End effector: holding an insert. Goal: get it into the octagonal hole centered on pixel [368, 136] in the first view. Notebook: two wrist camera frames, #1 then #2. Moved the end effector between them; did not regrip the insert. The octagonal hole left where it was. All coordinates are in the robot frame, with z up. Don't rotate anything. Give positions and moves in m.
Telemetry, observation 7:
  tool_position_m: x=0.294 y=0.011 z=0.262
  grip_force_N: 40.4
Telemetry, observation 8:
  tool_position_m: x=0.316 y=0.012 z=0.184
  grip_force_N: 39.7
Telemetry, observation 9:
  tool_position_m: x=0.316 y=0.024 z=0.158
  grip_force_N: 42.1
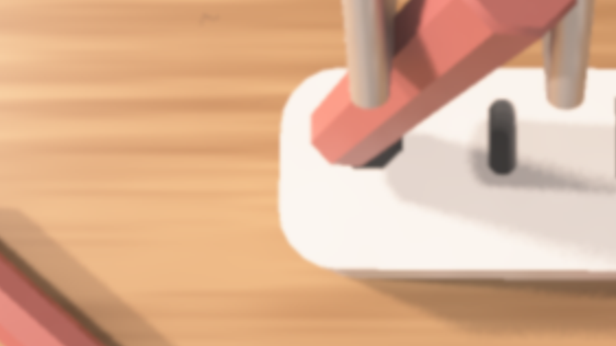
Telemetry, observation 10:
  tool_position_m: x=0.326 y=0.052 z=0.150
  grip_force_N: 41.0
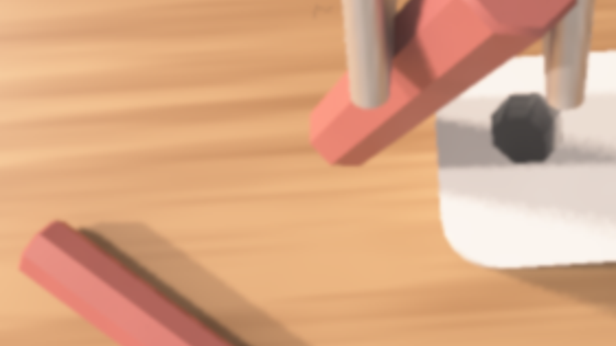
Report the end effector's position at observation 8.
x=0.316 y=0.012 z=0.184

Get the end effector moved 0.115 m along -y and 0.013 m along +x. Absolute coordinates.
x=0.339 y=-0.063 z=0.150
